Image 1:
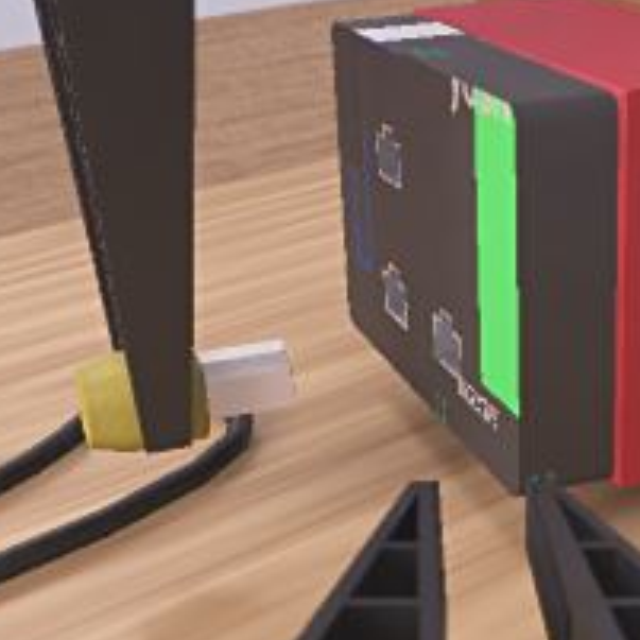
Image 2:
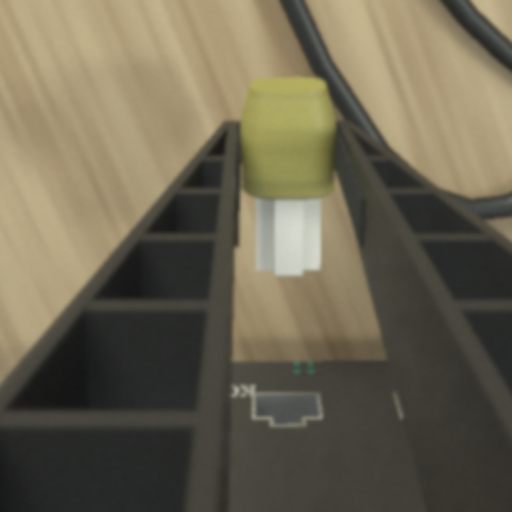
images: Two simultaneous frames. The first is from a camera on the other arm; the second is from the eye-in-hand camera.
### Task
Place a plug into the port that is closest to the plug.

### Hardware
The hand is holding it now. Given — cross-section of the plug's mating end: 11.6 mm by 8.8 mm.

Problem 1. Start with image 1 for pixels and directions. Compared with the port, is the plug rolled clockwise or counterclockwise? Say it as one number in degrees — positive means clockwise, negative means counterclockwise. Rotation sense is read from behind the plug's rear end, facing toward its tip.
0
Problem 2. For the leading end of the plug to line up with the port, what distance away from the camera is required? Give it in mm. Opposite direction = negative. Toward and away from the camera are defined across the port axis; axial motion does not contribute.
0.1
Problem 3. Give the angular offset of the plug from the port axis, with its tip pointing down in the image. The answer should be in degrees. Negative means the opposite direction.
0
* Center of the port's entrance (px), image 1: (447, 347)
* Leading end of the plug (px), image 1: (285, 374)
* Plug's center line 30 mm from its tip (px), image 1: (108, 404)
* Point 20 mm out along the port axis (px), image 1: (338, 365)
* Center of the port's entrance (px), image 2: (286, 405)
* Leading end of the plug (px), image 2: (287, 263)
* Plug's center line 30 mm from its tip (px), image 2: (287, 106)
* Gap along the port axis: 29.4 mm
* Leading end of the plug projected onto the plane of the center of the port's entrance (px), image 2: (286, 405)
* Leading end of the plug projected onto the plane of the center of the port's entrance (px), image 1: (447, 347)
